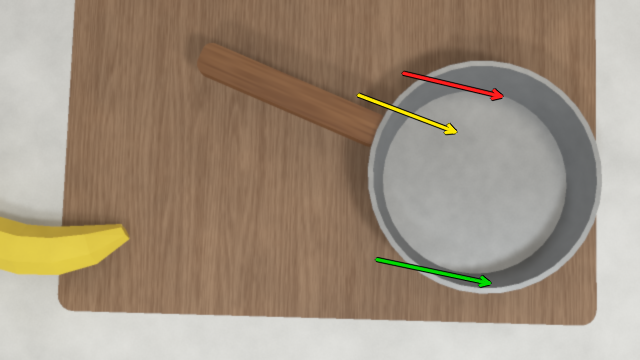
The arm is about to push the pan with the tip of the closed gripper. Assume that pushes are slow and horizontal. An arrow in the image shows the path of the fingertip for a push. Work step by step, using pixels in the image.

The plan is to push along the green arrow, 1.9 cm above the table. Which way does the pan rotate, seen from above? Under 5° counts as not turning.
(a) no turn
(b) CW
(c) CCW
Center of mass: [464, 174]
Path: [377, 259] to [488, 283]
Looking along the push, its line passes 7.2 cm right of the center of mass.
Pushing on the right turns it counterclockwise.
Answer: c
